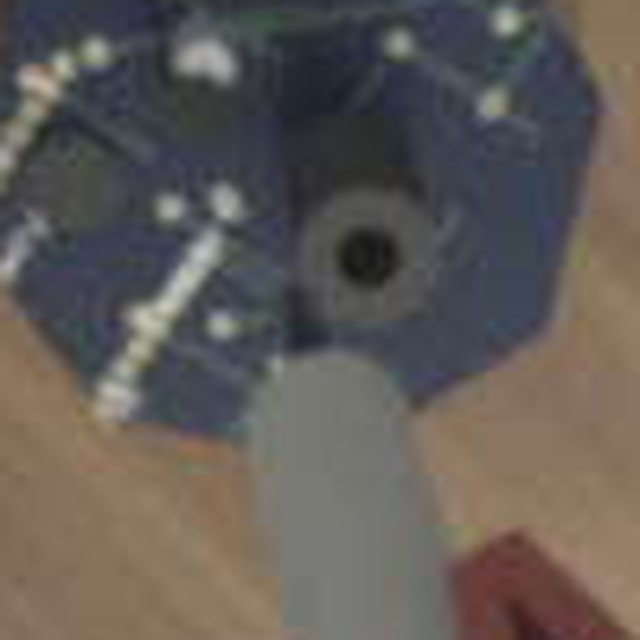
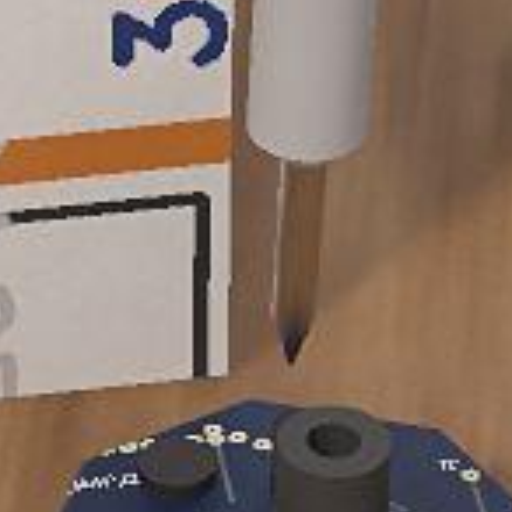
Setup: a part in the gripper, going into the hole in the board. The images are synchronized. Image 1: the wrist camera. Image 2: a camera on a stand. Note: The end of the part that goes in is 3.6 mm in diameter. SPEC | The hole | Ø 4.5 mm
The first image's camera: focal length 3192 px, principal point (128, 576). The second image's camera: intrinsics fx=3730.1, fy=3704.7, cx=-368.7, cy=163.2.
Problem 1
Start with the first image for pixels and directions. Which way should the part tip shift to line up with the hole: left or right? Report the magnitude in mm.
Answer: Right, 5.2 mm

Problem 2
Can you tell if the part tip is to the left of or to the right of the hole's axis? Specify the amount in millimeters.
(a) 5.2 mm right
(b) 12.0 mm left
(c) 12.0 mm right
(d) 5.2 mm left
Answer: d

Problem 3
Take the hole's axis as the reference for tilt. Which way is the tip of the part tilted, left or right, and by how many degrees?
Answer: Left, 1.6 degrees

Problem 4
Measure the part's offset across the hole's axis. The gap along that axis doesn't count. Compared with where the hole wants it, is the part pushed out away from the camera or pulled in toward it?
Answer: Pulled in

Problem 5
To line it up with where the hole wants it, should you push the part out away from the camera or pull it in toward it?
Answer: Push out
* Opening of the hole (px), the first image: (368, 258)
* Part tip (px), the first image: (292, 285)
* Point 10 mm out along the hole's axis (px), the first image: (381, 312)
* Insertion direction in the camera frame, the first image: [-0.01, -0.43, 0.90]
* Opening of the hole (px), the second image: (333, 440)
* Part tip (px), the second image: (290, 363)
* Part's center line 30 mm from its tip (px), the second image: (310, 70)
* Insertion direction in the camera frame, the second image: [0.08, 0.81, 0.58]
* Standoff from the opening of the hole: 5.1 mm
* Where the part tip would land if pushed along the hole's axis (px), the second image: (289, 410)
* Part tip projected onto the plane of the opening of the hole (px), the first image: (287, 257)

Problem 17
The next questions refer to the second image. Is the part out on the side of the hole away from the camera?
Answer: Yes

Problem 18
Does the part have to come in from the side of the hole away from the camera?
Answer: Yes
